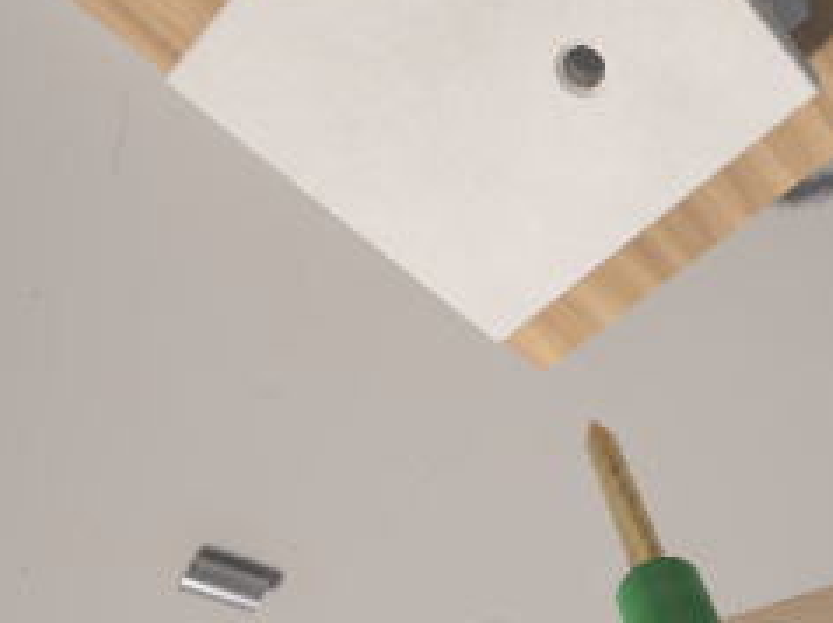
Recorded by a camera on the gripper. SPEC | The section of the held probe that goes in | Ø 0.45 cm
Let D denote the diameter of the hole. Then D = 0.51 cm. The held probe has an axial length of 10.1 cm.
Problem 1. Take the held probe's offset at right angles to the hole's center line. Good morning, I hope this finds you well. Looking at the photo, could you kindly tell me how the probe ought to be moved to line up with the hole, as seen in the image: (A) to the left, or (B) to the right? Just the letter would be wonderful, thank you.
A

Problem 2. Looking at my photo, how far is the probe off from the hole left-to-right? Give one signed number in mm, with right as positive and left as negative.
+10 mm

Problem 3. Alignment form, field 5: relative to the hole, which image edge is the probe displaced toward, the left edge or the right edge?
Right edge

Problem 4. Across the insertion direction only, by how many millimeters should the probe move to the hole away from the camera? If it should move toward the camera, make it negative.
-46 mm

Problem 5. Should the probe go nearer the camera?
Yes

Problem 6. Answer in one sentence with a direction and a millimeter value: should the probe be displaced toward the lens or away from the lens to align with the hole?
It should be displaced 46 mm toward the lens.

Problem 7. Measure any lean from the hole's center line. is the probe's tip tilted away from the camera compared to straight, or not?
yes

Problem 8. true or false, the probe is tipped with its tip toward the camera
false

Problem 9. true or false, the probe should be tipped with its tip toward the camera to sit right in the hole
true

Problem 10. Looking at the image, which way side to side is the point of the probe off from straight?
Left

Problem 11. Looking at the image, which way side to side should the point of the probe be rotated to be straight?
Right
